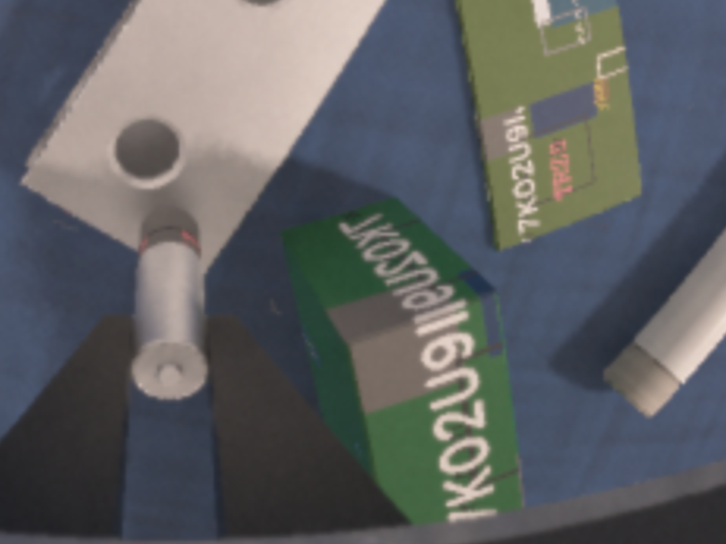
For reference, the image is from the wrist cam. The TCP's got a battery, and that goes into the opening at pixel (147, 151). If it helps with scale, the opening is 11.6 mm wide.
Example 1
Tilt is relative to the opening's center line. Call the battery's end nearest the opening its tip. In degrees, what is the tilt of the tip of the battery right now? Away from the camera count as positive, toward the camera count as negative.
-5°
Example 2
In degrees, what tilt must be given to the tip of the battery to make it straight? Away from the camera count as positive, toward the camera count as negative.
+5°
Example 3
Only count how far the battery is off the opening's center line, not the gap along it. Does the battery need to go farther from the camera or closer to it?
Closer to the camera, by 15.2 mm.
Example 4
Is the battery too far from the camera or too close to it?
Too far from the camera, by 15.2 mm.
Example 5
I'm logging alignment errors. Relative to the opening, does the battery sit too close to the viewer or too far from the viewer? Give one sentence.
It sits too far from the viewer.
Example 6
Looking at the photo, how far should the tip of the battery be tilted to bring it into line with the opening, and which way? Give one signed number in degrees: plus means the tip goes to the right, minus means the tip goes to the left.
-6°
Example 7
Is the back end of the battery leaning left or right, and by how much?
Left, 6°
